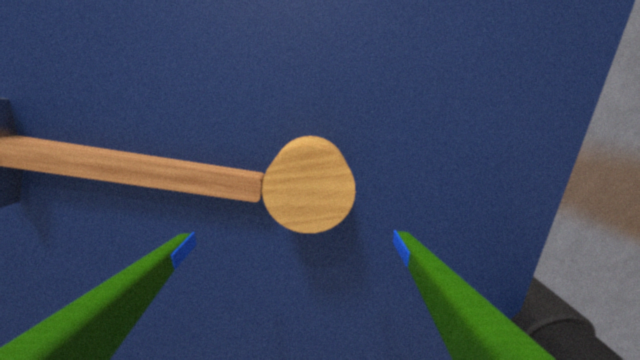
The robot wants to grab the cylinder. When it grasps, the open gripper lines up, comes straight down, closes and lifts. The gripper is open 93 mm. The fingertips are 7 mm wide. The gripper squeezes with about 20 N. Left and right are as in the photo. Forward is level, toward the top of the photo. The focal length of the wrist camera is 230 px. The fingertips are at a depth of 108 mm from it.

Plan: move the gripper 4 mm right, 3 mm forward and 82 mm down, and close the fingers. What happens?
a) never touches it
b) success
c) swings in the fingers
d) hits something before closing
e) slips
b
